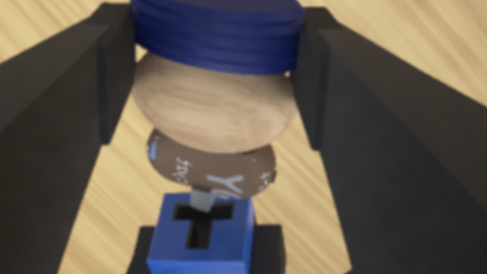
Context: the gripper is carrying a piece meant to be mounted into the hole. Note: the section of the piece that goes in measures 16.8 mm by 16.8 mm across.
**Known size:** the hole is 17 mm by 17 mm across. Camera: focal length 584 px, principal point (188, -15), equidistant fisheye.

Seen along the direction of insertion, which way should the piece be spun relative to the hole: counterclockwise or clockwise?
It should be spun counterclockwise.

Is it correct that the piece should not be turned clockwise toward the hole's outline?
Yes

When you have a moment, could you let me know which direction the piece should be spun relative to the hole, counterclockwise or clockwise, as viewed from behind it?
Counterclockwise

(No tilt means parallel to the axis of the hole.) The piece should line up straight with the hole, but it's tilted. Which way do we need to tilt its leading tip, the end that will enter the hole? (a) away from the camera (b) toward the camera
b

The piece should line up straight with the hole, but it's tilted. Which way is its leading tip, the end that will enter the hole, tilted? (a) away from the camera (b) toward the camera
a

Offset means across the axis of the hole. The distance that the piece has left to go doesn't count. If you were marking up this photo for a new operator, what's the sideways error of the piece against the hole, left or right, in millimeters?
Right, 4.3 mm

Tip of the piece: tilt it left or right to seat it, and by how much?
Right by 10°

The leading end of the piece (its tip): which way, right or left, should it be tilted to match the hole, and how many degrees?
Right, 10°

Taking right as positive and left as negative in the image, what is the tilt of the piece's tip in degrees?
-10°
